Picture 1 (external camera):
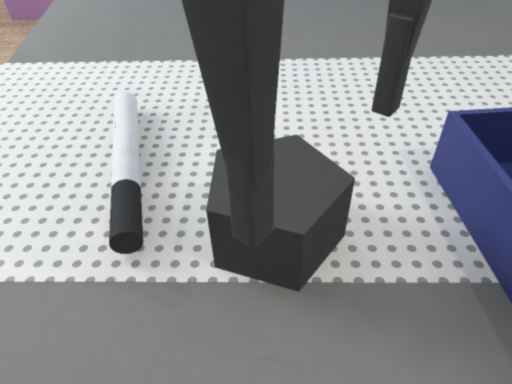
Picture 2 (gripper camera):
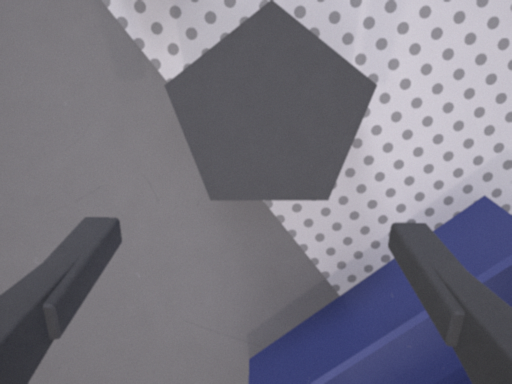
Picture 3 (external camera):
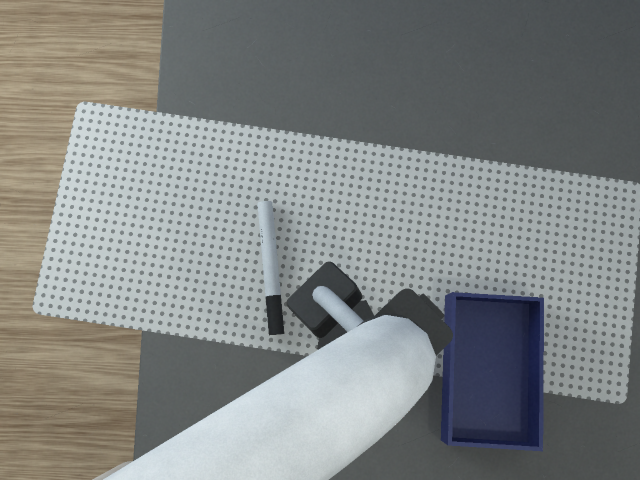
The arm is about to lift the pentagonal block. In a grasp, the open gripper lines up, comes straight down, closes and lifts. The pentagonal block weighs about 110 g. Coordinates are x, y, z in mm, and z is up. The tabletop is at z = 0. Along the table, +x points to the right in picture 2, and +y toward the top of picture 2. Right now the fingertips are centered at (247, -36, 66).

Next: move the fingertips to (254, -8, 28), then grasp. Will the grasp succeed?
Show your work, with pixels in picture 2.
Open fingertips: (166, 114) and (388, 118)
Their height above the table: 28 mm
Way in: clear.
The fingers overlap it by 11 mm from their tips.
Width at the pads: 62 mm
Once gripped, the pads press on it about 20° from head-on.
Weight: about 110 g
Center of mass: (268, 108), 1 mm horizontally from the middle of where it's gripped
The pads can hold that.
Answer: Yes.

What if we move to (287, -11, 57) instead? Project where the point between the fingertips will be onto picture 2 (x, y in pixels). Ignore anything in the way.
(390, 145)

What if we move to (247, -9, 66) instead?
(255, 146)
